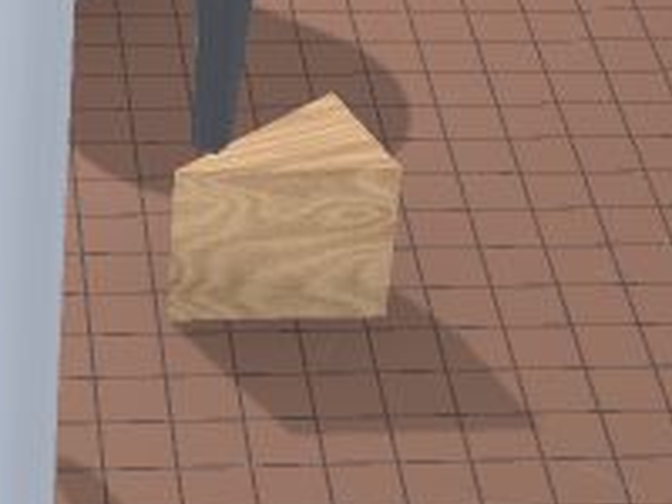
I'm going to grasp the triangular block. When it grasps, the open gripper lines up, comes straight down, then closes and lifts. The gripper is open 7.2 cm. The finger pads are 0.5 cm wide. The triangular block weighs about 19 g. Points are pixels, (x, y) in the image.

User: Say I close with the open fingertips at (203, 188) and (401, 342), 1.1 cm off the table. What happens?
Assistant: It's held firmly, and lifts cleanly.
